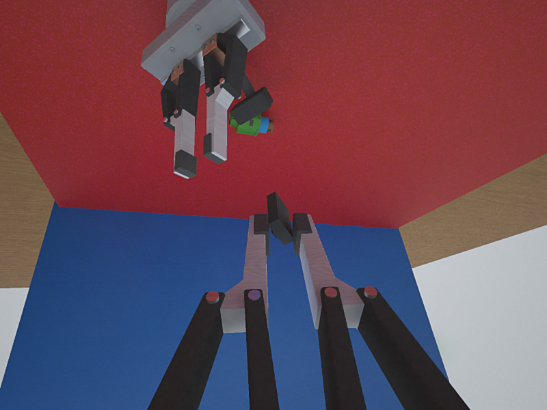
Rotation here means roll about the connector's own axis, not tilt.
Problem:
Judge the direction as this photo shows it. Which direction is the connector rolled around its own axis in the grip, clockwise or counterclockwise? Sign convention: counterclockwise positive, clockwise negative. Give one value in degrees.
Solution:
+31
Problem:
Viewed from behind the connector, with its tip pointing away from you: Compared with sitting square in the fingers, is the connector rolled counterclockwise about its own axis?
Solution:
Yes
